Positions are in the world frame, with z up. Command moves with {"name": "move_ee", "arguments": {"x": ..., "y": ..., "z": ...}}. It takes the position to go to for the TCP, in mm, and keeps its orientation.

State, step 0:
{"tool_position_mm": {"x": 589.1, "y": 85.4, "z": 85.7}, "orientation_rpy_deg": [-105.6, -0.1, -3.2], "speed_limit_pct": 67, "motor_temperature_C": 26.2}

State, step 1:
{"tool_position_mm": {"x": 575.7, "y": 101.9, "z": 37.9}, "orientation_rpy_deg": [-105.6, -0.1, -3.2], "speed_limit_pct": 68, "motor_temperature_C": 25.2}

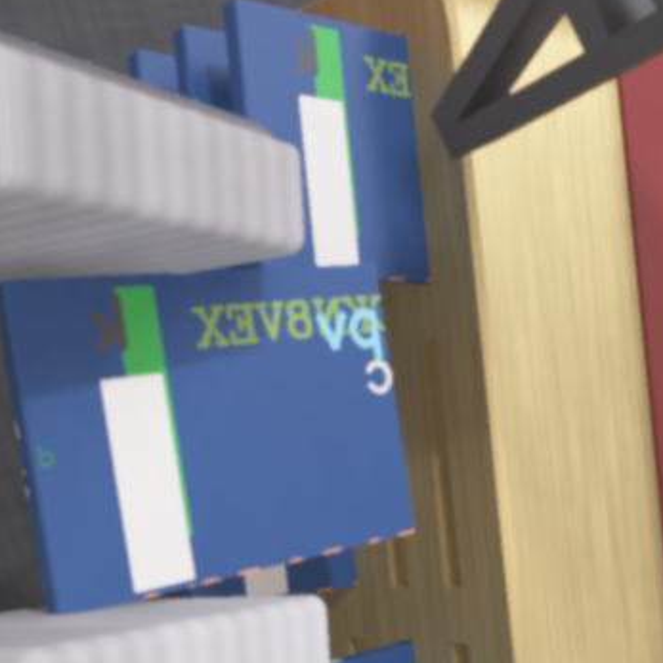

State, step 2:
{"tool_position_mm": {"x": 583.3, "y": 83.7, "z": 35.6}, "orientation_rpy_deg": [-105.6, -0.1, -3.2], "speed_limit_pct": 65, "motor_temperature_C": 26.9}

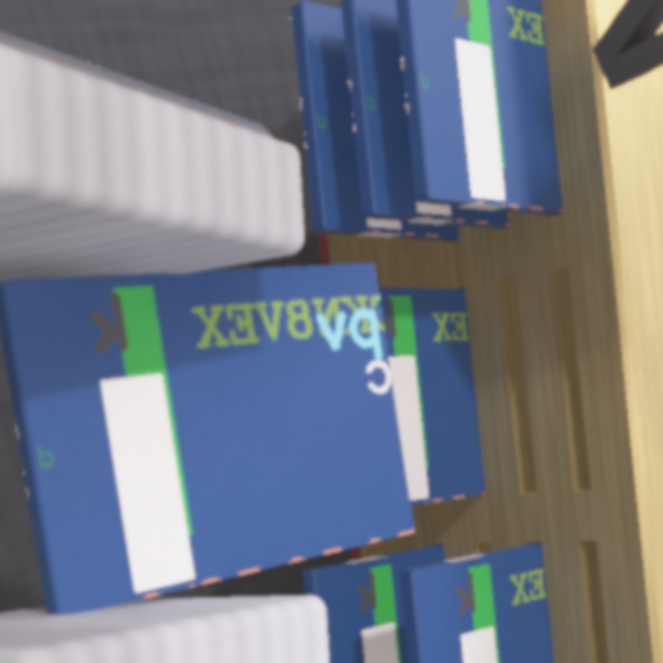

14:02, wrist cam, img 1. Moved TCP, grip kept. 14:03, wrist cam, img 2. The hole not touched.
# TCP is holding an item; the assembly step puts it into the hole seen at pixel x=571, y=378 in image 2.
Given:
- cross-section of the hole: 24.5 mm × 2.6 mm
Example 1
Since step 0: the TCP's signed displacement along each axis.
{"x": -5.8, "y": -1.7, "z": -50.1}
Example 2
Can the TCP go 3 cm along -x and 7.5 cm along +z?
{"name": "move_ee", "arguments": {"x": 553.3, "y": 83.7, "z": 110.6}}
